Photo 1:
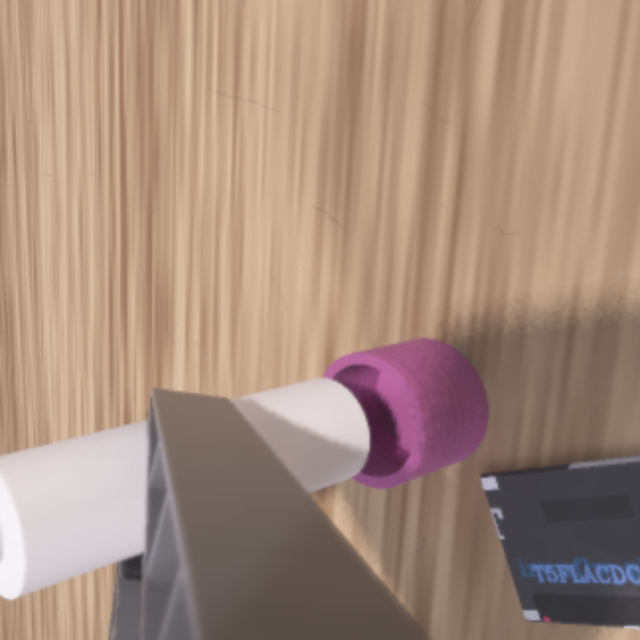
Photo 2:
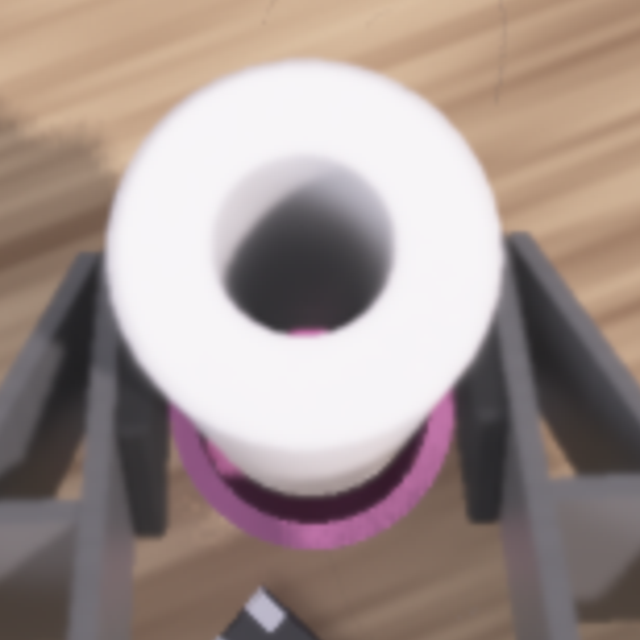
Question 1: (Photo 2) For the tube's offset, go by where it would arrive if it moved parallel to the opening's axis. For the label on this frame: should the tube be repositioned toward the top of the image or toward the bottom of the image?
Bottom
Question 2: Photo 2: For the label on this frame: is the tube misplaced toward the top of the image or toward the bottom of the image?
Top
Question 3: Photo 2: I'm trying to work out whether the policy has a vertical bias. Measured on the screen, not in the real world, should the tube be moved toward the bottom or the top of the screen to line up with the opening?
Bottom
